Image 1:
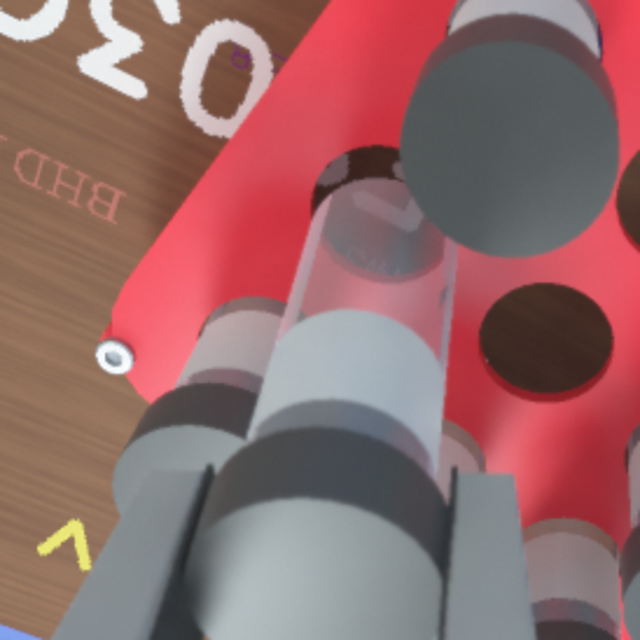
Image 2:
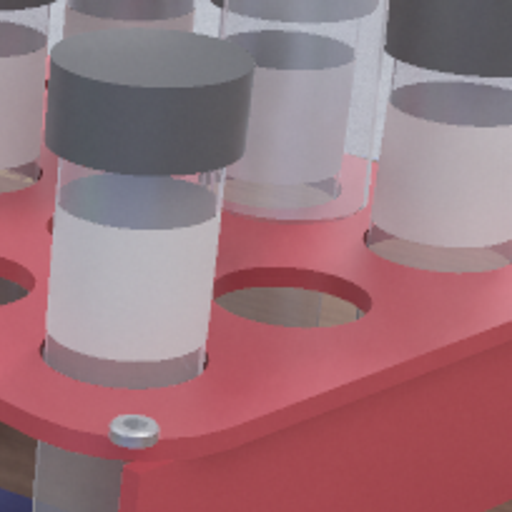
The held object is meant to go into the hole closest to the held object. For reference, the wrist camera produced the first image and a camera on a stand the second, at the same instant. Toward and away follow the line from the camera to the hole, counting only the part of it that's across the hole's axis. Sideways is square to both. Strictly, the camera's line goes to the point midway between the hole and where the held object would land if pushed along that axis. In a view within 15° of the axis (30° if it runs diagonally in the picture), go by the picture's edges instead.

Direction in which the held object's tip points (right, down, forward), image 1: [-0.02, -0.65, 0.76]
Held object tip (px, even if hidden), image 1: (384, 244)
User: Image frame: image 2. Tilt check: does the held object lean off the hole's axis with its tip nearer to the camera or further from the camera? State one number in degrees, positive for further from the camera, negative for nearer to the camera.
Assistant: -3
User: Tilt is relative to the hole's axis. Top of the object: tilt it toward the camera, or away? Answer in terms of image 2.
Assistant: Toward
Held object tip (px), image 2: (287, 204)
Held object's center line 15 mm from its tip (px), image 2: (297, 99)
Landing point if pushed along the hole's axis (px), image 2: (275, 300)
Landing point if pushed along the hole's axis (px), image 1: (396, 205)
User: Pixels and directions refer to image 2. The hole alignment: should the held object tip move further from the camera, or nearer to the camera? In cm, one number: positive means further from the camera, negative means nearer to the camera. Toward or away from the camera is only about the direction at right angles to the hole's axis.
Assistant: 0.21
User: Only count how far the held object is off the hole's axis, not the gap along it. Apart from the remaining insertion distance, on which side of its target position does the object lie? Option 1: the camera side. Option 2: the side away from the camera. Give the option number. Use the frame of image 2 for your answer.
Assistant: 1
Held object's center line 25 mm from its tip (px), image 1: (366, 335)
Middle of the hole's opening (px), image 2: (290, 296)
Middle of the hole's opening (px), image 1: (383, 217)
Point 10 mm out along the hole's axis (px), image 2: (299, 231)
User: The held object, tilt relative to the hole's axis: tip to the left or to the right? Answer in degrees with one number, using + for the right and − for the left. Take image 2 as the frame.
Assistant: 2
